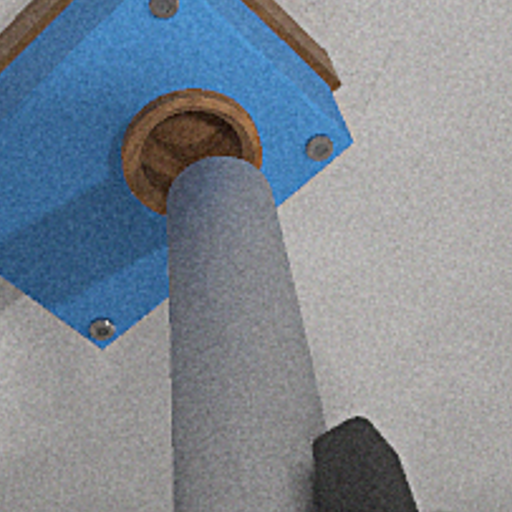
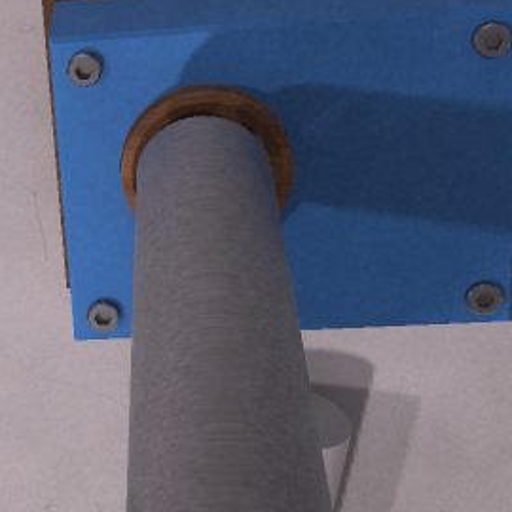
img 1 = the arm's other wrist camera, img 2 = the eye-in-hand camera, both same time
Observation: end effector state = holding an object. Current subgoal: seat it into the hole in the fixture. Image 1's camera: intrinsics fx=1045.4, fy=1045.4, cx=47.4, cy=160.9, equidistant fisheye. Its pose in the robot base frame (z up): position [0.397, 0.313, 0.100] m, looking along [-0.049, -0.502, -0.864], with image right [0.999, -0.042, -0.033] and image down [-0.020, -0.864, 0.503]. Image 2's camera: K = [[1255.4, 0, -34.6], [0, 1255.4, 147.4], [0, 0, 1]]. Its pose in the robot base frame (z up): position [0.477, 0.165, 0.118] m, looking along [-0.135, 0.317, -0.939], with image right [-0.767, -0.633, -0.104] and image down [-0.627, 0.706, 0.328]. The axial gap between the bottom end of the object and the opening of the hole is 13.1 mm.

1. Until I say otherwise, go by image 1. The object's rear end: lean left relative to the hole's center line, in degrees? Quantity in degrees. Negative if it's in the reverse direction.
1.6
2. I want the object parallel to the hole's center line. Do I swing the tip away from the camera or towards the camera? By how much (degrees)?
towards, 6.9 degrees
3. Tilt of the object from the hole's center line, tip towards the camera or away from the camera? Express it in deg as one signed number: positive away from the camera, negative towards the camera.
6.9
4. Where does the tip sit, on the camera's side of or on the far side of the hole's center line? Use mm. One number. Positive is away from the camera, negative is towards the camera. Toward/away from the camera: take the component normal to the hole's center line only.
2.9
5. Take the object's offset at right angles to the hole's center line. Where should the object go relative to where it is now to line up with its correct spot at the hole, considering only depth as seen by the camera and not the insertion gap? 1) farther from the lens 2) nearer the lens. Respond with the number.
2
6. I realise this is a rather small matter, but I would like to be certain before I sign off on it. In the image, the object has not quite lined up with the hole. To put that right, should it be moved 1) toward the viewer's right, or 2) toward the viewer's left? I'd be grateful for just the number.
2
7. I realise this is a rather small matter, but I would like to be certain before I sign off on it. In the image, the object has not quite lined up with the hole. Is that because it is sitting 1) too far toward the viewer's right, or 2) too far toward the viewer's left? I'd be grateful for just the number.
1
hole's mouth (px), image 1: [192, 161]
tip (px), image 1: [220, 205]
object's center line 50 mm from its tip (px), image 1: [239, 354]
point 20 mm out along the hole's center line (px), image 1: [202, 216]
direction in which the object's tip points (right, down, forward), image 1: [0.09, -0.40, 0.91]
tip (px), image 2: [203, 176]
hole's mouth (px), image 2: [207, 173]
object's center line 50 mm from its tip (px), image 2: [217, 368]
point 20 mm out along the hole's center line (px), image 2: [217, 219]
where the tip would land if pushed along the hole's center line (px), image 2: [197, 148]
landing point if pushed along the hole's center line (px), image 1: [213, 170]
